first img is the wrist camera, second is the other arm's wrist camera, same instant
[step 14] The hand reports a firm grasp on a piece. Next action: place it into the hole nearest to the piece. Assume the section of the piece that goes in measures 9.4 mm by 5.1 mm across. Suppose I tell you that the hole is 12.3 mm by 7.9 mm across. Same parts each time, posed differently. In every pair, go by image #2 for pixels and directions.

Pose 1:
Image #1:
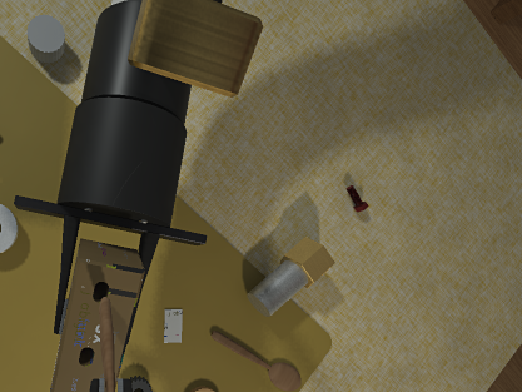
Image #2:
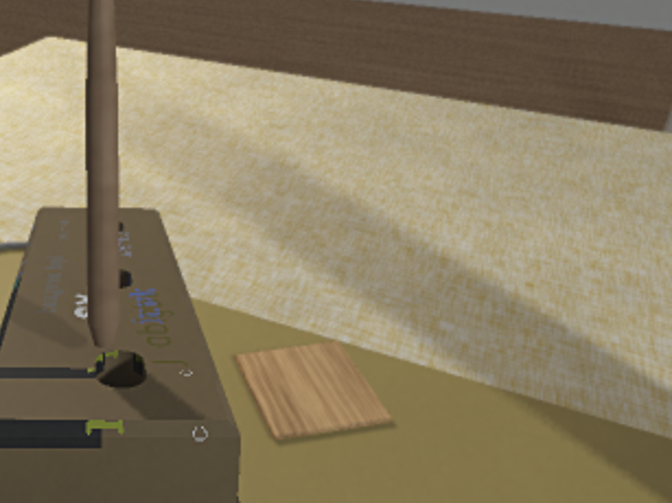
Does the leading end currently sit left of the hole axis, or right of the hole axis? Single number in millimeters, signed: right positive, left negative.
-2.8
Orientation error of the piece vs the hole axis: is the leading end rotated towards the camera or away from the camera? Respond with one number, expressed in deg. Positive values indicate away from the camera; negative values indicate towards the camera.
-5
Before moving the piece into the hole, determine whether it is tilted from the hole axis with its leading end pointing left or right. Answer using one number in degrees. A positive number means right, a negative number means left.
2
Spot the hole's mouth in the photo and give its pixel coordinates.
(120, 368)
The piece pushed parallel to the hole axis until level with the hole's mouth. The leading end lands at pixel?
(103, 356)

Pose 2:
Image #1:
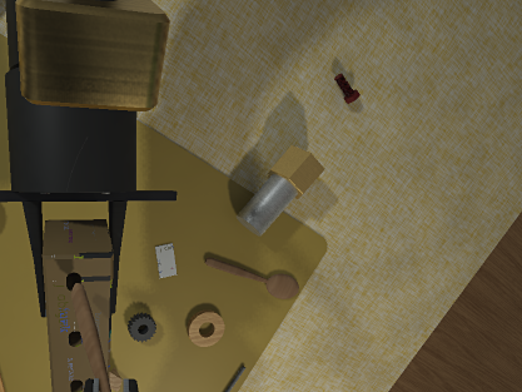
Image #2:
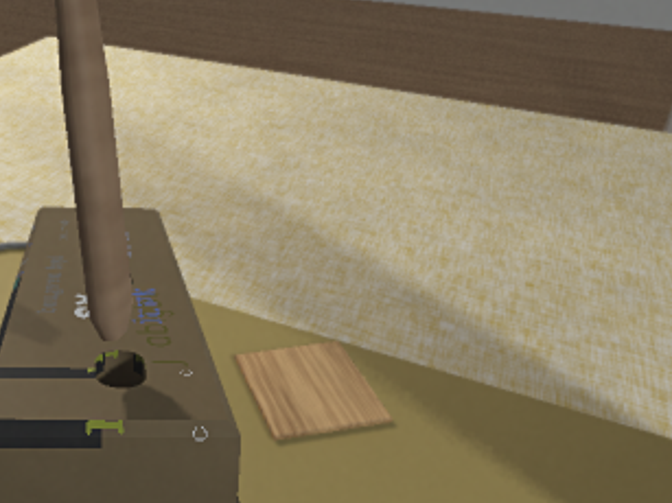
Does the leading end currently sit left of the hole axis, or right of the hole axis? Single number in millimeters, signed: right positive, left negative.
-1.1
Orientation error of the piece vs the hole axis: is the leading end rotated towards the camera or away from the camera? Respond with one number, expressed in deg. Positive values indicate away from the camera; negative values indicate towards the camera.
0
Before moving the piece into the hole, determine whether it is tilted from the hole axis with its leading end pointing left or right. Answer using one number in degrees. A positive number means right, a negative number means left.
7
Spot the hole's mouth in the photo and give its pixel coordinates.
(120, 368)
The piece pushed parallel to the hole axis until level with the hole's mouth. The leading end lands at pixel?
(113, 371)

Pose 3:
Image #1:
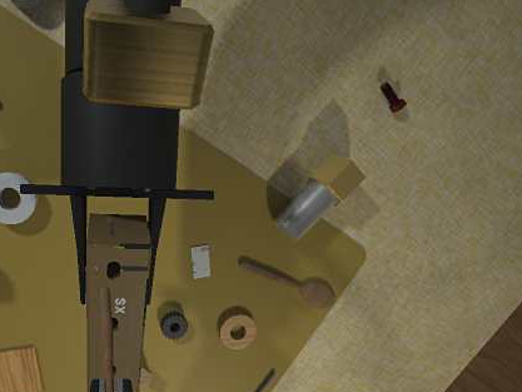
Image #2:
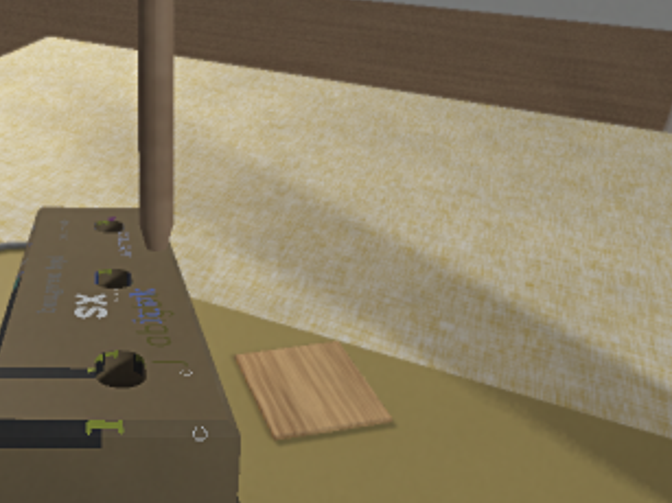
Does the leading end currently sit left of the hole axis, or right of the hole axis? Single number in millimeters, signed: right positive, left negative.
5.0
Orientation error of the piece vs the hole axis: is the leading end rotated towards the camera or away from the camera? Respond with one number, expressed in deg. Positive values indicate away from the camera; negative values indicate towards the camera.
2
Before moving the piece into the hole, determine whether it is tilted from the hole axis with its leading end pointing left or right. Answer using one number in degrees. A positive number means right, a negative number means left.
2
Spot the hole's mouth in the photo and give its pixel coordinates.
(120, 368)
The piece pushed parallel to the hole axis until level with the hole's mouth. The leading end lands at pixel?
(152, 368)

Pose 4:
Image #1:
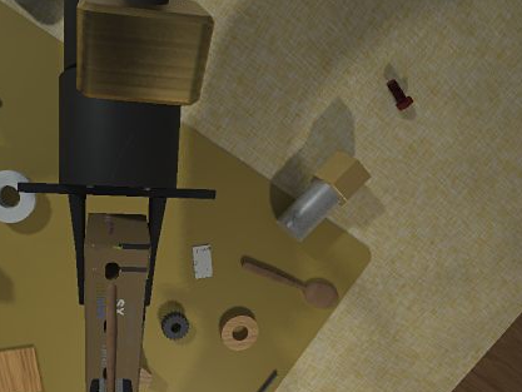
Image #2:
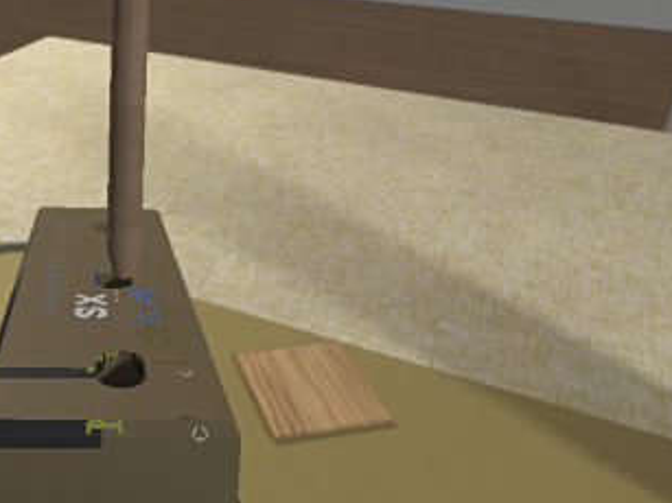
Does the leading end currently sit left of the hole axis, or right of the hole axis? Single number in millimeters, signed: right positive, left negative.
0.0
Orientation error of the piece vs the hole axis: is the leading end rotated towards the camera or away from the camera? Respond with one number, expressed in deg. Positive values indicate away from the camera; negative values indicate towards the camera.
0
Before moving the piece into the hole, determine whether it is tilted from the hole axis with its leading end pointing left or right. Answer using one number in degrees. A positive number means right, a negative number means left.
0
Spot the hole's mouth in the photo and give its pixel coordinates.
(120, 368)
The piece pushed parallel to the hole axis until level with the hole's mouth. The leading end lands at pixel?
(120, 368)

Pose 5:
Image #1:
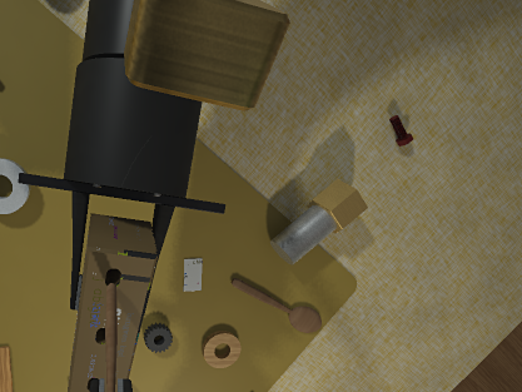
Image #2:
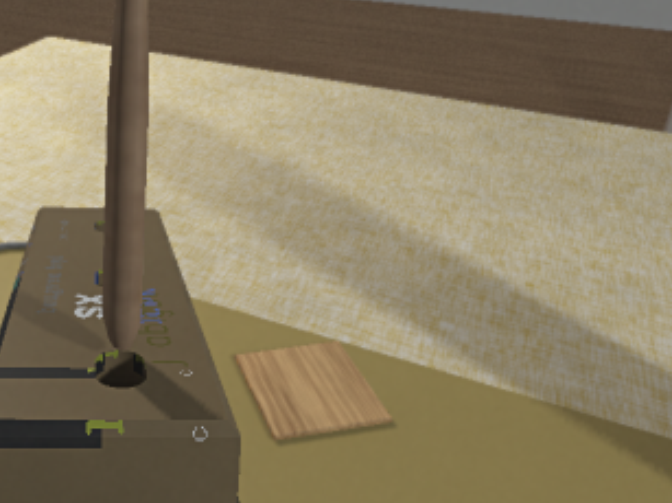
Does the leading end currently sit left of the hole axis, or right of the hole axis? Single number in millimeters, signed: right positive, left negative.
-0.2
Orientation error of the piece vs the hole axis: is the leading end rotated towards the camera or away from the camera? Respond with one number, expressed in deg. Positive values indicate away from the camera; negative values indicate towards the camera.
0
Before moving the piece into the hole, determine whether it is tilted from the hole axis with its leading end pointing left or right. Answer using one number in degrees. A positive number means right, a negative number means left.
0
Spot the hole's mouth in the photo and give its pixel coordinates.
(120, 368)
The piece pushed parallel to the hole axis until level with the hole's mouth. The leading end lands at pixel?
(119, 355)
